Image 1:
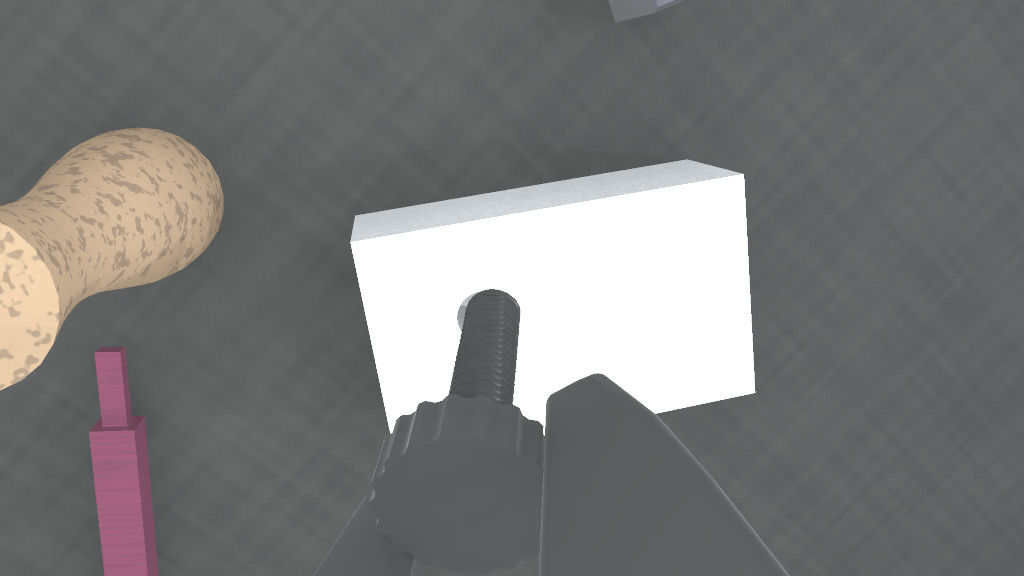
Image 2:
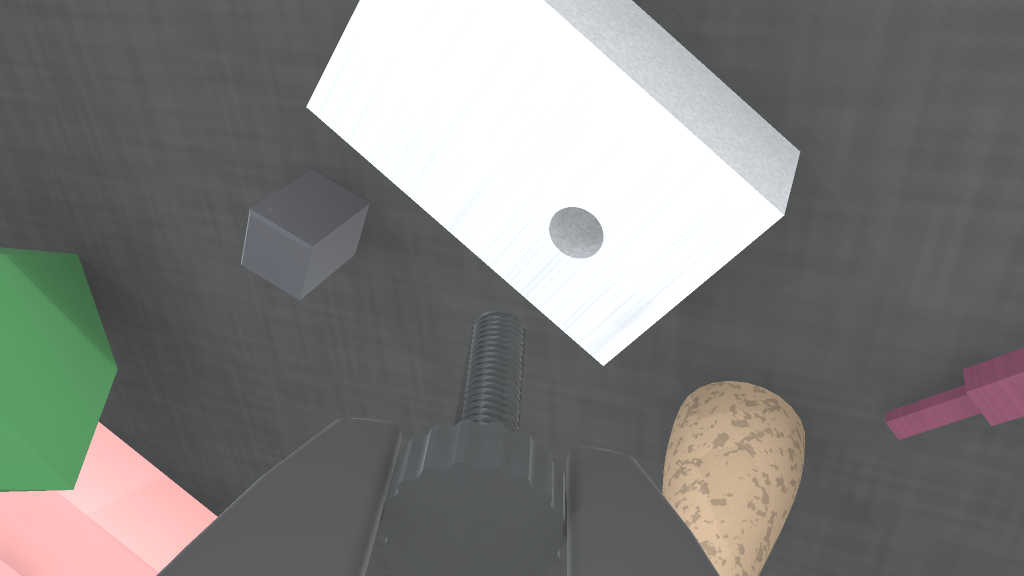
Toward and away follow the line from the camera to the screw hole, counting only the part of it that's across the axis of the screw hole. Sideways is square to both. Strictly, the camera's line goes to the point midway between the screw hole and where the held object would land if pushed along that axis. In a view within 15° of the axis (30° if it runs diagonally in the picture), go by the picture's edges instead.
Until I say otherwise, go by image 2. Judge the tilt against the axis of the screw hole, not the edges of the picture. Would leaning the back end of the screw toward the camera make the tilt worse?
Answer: Yes
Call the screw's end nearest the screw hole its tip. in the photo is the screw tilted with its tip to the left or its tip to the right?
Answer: left
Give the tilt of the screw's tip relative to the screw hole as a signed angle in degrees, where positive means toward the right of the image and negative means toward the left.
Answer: -16°
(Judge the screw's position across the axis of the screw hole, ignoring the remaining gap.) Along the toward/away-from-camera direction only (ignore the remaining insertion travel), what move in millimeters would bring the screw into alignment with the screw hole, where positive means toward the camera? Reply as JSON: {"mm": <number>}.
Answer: {"mm": 7.6}
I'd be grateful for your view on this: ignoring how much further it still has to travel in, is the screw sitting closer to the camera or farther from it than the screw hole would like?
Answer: farther
